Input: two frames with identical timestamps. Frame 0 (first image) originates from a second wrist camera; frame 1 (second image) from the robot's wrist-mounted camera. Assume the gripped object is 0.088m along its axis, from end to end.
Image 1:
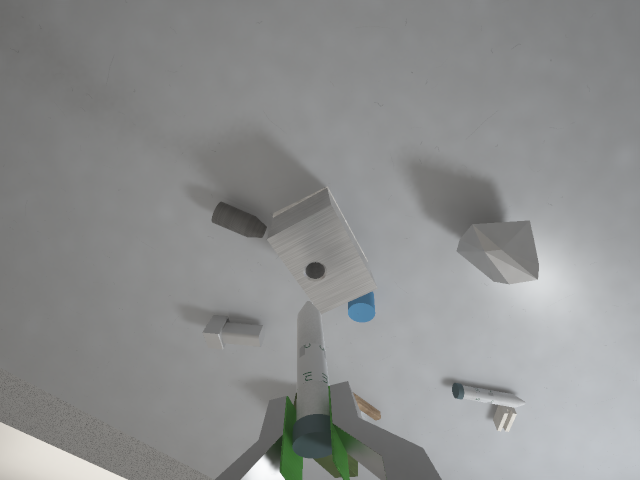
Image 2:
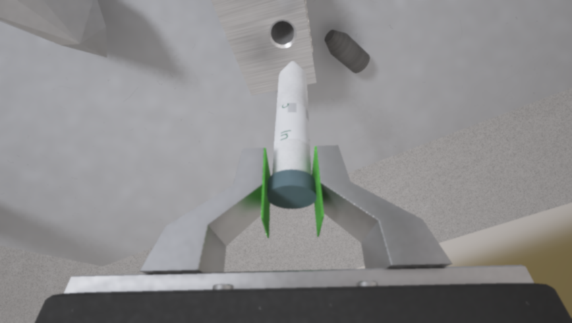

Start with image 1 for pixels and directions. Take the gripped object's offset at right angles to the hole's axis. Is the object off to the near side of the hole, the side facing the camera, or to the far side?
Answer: far

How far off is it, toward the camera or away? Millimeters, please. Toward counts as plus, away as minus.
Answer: -2.1 mm

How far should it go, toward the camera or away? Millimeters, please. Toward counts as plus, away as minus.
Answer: +2.1 mm

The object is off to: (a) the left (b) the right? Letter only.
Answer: a

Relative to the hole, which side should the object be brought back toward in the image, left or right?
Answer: Right

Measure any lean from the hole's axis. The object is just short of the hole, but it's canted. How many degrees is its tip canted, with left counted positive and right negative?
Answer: +2°
